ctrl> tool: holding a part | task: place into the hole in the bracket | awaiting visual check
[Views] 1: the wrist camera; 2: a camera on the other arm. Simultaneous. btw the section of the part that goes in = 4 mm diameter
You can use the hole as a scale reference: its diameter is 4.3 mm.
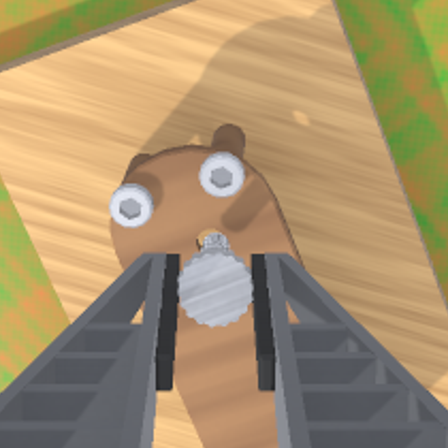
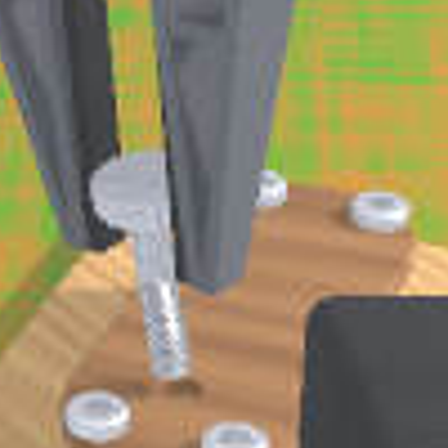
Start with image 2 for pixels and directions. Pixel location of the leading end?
(172,368)
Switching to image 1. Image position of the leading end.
(215,245)
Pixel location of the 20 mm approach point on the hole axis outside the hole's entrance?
(198,307)
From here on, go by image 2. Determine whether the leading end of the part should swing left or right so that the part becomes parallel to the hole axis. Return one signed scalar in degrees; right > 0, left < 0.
-10.1
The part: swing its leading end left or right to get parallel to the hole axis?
Left
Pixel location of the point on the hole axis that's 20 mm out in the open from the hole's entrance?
(191,210)
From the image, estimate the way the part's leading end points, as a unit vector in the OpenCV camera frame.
[0.20, 0.82, 0.54]
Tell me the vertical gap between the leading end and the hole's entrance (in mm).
2.3
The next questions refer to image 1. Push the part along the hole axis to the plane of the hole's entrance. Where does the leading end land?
(217,239)
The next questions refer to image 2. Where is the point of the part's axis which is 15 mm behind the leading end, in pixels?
(151,243)
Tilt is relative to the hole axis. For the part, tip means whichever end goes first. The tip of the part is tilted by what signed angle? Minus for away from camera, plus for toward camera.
-5.8°
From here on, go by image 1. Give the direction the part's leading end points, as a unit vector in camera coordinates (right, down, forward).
[0.00, -0.16, 0.99]
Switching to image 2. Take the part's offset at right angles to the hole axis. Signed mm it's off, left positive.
1.1 mm
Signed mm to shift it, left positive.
-1.1 mm
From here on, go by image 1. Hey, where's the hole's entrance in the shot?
(211,242)
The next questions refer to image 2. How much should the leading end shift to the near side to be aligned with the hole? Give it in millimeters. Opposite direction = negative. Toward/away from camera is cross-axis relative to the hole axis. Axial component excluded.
+0.1
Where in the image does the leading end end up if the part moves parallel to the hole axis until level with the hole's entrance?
(171,388)
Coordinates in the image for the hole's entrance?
(181,389)
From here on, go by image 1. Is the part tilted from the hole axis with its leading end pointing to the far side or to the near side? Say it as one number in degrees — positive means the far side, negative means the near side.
+11.3
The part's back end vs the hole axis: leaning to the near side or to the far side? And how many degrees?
11.3 degrees to the near side
